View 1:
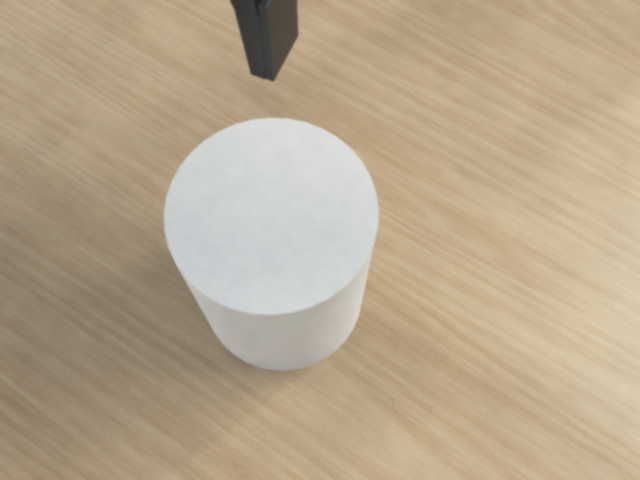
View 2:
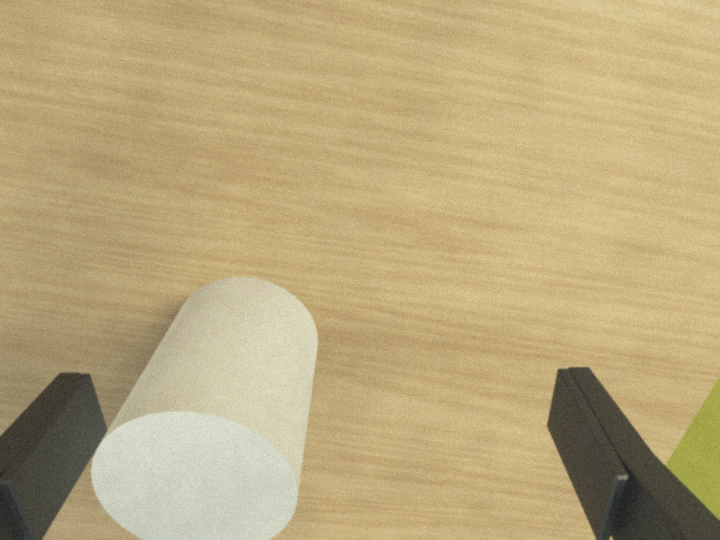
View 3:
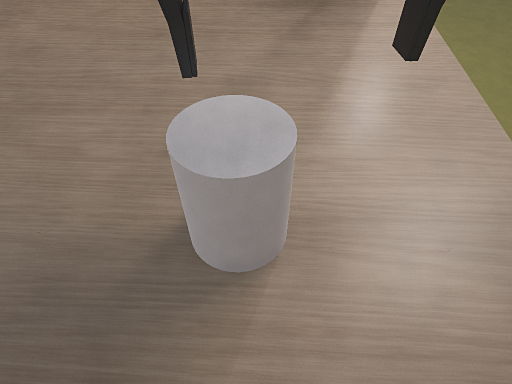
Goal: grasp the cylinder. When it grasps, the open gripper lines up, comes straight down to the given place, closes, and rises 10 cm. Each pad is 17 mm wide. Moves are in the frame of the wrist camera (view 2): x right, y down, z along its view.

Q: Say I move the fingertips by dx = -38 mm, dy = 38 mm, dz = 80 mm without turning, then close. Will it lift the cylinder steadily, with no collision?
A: No

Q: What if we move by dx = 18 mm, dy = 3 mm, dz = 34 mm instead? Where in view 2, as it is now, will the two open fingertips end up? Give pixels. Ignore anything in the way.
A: [218, 381] and [569, 378]

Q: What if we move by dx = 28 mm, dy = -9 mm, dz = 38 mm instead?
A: [255, 340] and [597, 336]
